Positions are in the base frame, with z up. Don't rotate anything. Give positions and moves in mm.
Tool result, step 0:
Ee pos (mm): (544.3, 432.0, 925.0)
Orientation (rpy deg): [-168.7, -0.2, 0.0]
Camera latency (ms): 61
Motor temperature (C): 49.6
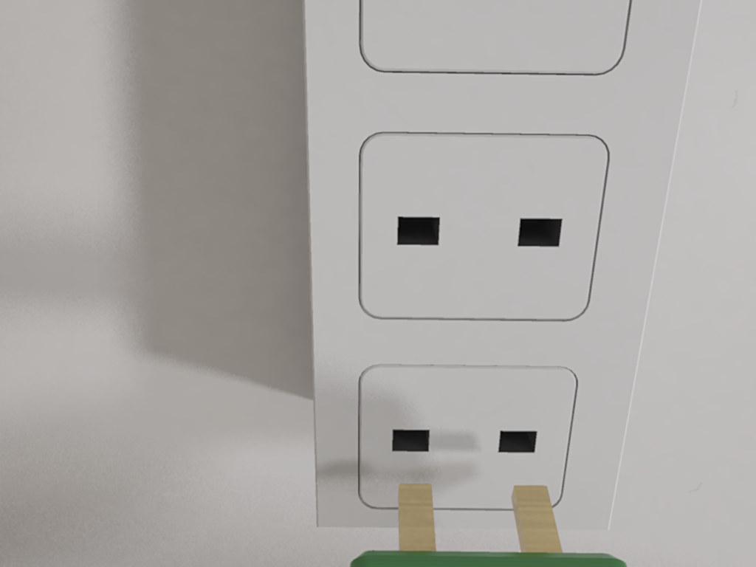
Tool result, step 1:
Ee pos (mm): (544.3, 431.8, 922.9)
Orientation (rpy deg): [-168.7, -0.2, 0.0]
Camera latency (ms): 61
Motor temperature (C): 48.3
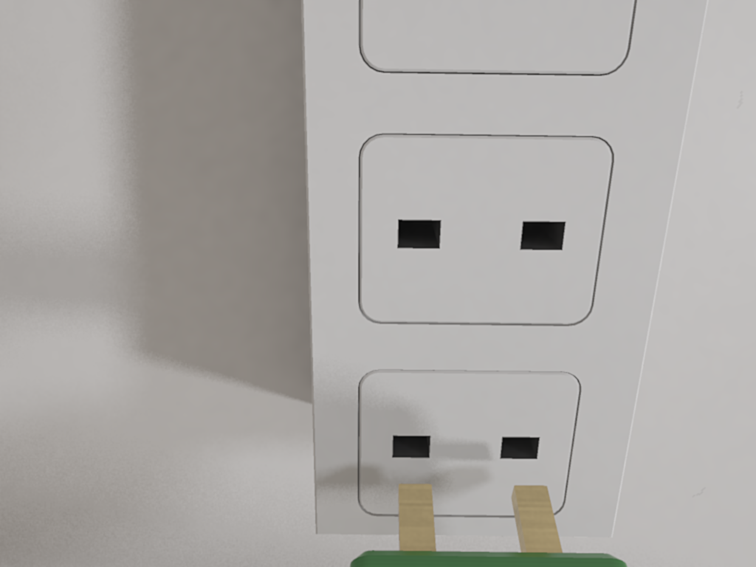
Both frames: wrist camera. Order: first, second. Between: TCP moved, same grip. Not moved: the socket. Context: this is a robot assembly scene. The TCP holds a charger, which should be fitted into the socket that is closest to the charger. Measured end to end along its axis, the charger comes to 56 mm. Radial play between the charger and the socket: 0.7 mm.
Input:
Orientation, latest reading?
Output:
[-168.7, -0.2, 0.0]
